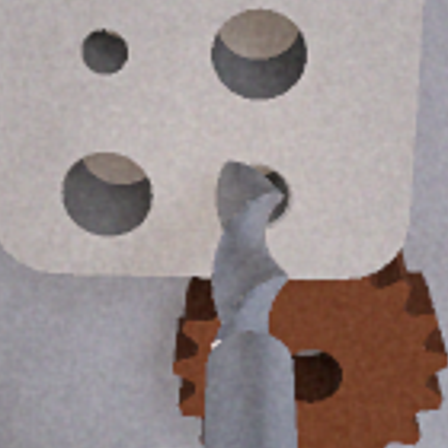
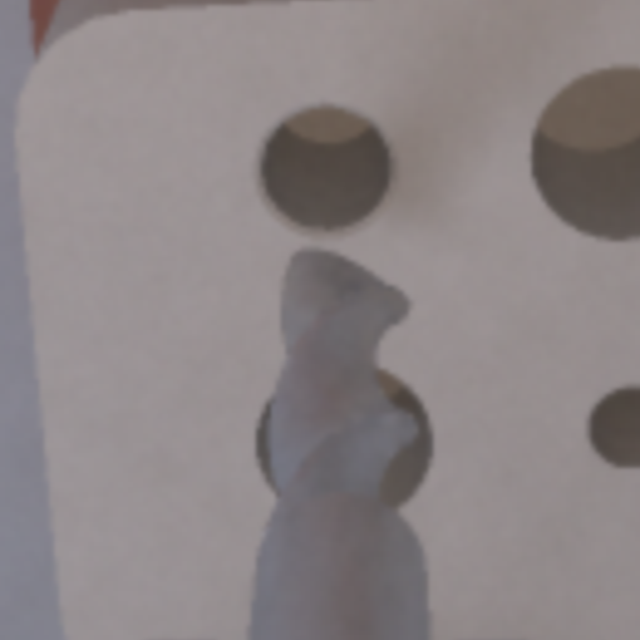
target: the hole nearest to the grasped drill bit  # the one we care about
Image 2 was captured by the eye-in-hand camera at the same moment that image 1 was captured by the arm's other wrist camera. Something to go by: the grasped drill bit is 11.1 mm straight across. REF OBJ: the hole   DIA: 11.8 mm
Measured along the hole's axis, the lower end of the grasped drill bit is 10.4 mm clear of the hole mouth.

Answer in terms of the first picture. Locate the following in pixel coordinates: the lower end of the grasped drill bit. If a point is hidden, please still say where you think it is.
(249, 181)

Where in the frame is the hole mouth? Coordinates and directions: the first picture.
(256, 197)

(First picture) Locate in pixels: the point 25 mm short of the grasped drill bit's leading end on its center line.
(249, 250)

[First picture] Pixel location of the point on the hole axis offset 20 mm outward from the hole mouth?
(256, 243)

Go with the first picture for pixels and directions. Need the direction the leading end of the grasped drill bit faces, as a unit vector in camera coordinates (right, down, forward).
[0.00, -0.36, 0.93]

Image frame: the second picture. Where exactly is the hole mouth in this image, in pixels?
(326, 171)

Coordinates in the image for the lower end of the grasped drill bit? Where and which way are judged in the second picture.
(345, 288)

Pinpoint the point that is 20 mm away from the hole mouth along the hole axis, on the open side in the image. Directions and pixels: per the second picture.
(324, 250)

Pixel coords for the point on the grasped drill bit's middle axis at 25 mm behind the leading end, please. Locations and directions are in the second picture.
(344, 391)

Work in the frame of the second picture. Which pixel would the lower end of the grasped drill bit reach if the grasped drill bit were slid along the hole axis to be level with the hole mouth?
(345, 245)

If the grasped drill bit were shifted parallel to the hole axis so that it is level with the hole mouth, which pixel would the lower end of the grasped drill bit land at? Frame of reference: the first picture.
(249, 160)

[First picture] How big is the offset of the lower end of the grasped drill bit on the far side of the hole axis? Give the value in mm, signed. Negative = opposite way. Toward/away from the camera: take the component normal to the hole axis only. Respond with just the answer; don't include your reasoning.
-7.3

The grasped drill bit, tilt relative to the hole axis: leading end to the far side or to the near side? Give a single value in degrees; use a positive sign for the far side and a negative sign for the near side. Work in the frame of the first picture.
-3

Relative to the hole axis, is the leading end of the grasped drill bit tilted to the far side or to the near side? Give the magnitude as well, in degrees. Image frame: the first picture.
near side, 3 degrees

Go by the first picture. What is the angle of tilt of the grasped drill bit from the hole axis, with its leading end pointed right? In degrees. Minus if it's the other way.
0
